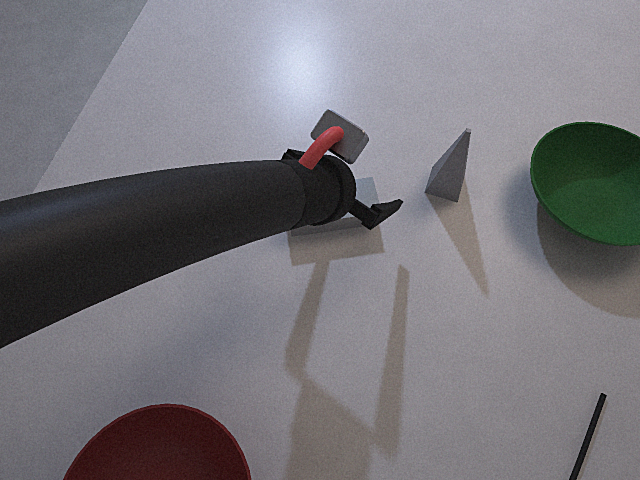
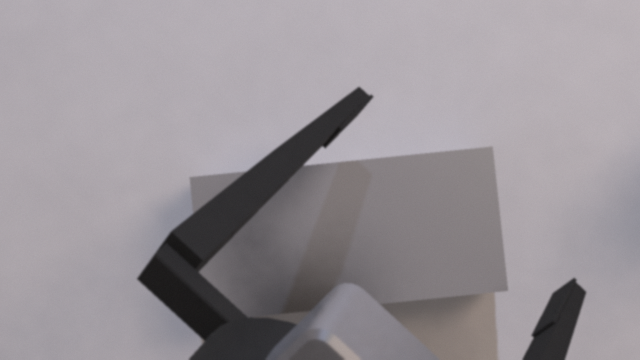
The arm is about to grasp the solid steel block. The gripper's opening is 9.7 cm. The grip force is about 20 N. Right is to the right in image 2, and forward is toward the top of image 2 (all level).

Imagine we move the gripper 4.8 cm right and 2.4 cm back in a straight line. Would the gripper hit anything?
No
